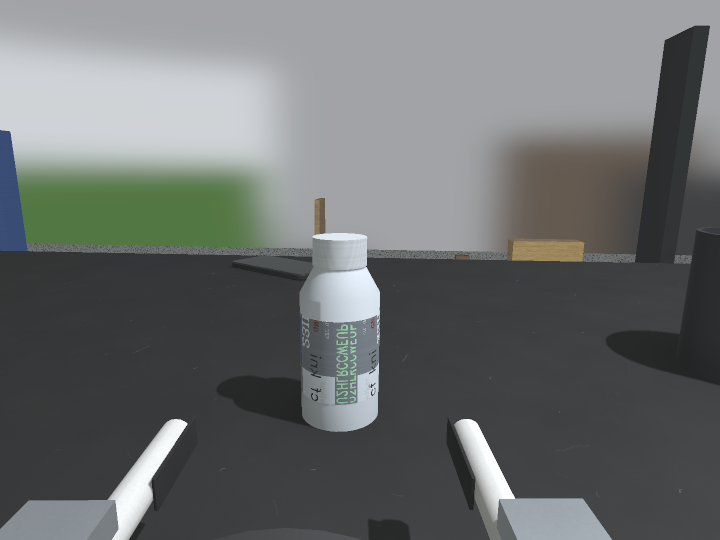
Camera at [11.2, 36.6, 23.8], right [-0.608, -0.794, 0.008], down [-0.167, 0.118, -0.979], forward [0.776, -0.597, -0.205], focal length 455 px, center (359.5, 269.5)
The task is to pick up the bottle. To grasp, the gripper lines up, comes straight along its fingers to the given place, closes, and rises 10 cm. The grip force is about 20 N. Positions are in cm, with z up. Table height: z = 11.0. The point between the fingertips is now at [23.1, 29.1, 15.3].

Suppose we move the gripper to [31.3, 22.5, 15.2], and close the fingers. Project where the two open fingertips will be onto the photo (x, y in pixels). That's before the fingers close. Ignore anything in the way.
[266, 329] and [416, 329]

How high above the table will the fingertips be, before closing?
4.2 cm

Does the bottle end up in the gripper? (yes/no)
yes
